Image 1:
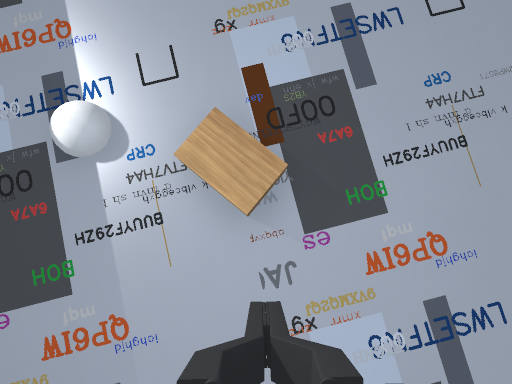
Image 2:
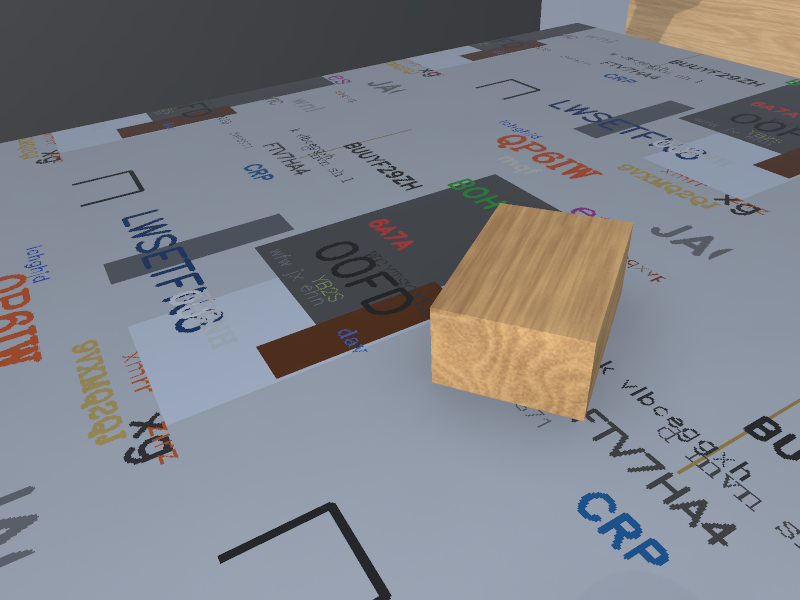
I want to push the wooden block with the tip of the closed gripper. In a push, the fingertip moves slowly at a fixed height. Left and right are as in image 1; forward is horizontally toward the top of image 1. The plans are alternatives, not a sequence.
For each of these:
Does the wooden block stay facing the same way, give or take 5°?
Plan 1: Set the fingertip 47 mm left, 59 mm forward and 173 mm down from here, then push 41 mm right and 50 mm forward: No
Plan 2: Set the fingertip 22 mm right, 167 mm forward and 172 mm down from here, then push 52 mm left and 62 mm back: No
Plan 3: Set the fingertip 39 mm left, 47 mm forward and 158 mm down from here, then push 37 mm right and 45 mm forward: No
